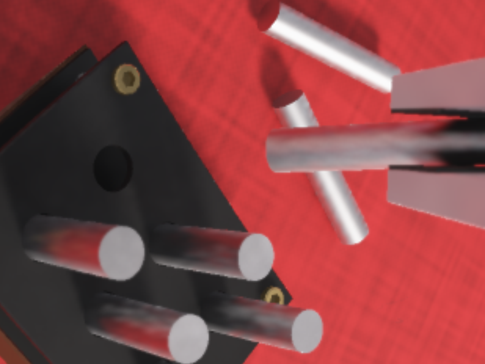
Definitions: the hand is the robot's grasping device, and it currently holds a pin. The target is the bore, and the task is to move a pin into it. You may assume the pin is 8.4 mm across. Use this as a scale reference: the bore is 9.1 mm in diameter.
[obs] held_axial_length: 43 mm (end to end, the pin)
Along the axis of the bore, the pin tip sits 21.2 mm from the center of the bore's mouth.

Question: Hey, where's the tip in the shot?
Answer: (276, 150)
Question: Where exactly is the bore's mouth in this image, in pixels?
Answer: (113, 168)
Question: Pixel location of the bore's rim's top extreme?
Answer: (113, 144)
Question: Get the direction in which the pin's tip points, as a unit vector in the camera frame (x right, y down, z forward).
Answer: [-0.95, 0.04, 0.31]
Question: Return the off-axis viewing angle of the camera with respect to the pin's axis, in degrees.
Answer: 63
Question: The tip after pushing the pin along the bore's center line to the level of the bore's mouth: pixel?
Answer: (207, 150)
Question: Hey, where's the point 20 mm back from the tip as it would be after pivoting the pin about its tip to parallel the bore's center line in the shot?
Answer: (353, 150)
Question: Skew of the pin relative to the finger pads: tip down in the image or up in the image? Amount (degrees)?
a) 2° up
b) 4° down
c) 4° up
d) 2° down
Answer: b
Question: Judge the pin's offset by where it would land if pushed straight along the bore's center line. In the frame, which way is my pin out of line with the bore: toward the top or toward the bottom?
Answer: top
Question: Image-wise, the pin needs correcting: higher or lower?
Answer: Lower
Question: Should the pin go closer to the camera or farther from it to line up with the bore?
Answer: Closer
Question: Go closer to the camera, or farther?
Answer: Closer.
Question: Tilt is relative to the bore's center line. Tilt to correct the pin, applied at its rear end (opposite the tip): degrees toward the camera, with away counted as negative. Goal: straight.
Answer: 20°
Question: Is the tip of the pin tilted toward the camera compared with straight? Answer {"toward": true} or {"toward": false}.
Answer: {"toward": true}
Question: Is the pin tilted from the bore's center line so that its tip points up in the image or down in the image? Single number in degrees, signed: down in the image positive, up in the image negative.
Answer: +3
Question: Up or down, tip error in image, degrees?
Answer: Down 3°
